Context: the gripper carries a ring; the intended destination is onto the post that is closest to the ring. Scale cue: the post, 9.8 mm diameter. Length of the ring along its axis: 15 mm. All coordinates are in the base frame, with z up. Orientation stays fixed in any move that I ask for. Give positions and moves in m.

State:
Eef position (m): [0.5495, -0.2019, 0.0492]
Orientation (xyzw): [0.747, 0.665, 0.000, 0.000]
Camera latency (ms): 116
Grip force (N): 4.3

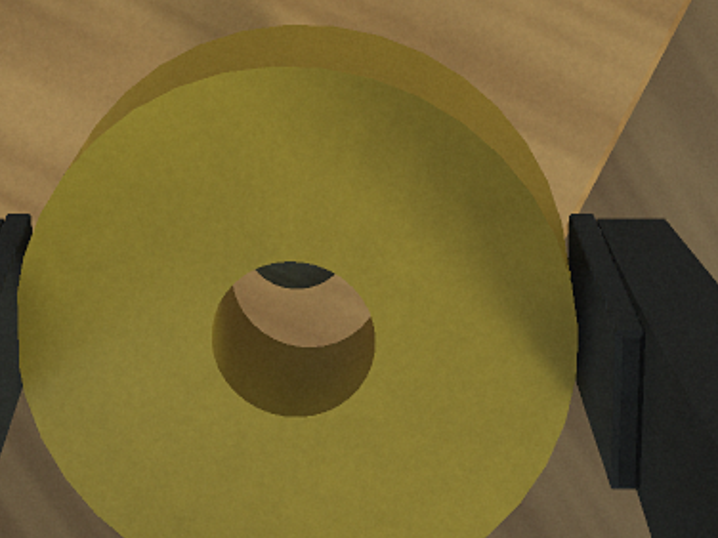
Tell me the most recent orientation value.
[0.747, 0.665, 0.000, 0.000]
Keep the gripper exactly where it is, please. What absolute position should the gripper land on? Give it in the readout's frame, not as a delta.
[0.5495, -0.2019, 0.0492]
